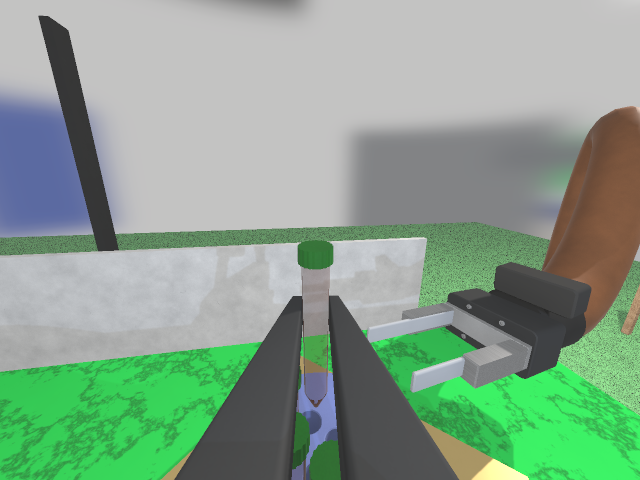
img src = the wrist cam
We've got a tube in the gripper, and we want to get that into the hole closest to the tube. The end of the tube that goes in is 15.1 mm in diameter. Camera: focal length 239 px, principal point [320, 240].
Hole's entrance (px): [309, 421]
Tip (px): [316, 404]
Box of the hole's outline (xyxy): [297, 410, 321, 433]
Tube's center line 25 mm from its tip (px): [315, 375]
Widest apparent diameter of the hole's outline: 24 px
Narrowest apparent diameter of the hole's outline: 23 px
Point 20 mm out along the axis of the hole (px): [309, 399]
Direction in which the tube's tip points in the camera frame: [0.00, 0.95, 0.32]
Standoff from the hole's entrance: 22.0 mm
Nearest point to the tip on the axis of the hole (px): [309, 397]
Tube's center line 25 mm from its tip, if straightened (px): [316, 374]
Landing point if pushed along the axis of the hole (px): [315, 429]

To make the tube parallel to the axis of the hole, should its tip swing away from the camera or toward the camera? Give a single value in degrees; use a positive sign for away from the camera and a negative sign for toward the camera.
-3

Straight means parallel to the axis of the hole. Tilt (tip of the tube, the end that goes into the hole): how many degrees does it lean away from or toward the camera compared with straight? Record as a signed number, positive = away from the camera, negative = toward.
3°

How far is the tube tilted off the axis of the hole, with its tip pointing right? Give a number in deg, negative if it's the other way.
0

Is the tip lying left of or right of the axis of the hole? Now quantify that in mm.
4.5 mm right

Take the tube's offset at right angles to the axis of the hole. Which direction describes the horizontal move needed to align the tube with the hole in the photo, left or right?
Left

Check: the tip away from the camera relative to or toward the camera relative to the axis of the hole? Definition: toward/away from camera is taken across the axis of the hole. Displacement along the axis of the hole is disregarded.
Toward

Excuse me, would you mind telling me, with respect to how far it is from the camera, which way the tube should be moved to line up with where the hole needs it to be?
Farther from the camera

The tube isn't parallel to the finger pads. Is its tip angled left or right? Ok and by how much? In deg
0°
